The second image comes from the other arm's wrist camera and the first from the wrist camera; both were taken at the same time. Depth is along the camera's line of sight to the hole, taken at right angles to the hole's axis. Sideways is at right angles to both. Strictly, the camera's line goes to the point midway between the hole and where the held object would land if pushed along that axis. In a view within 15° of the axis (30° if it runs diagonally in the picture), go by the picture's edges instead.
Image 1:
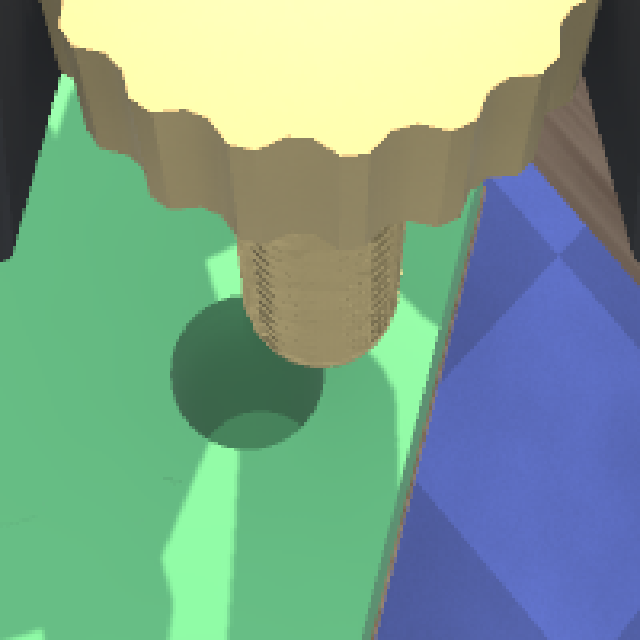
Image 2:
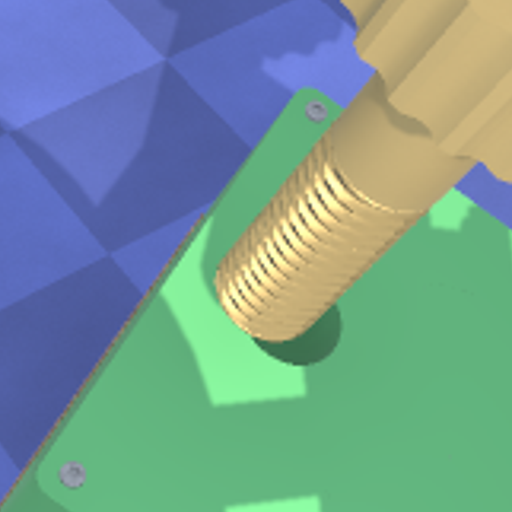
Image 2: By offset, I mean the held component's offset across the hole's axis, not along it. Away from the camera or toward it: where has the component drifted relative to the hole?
Toward it
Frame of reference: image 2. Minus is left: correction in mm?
6.2 mm
